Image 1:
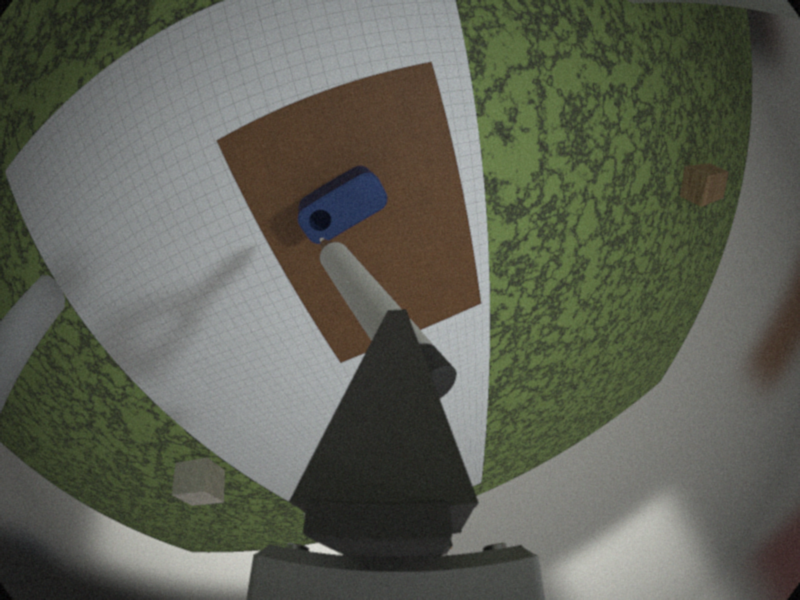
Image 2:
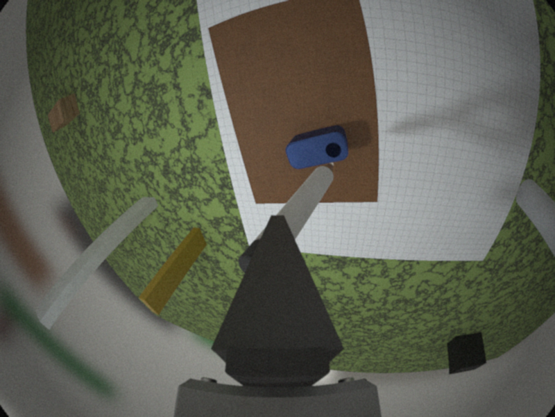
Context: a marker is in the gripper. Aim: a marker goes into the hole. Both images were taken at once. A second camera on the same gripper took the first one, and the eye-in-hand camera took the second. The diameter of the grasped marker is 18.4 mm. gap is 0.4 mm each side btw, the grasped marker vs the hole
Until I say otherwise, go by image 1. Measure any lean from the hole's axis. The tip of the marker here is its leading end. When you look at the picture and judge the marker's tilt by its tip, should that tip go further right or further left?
The tip should go further right.
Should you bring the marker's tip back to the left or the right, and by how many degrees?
The right, 11.6°
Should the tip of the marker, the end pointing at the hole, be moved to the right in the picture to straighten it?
Yes
